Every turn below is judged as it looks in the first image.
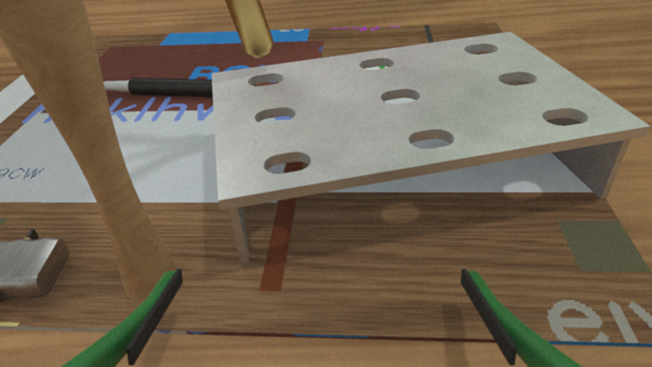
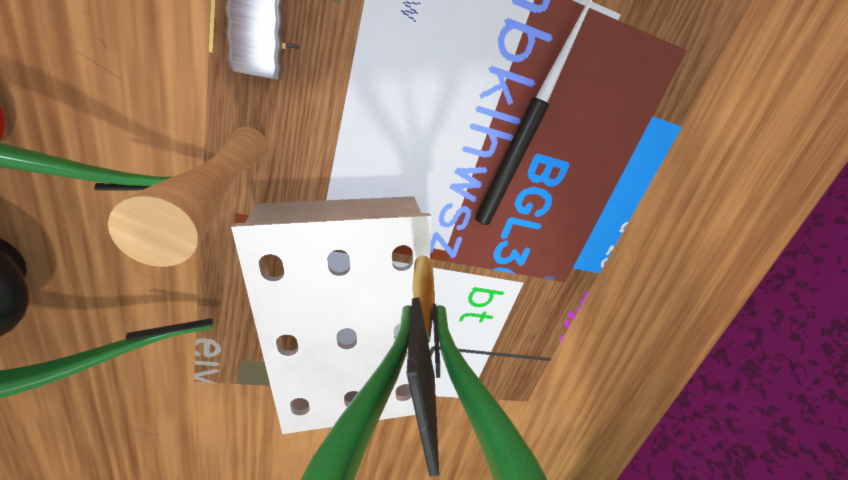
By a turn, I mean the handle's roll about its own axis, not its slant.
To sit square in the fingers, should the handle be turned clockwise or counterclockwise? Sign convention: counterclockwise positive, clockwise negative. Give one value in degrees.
-10
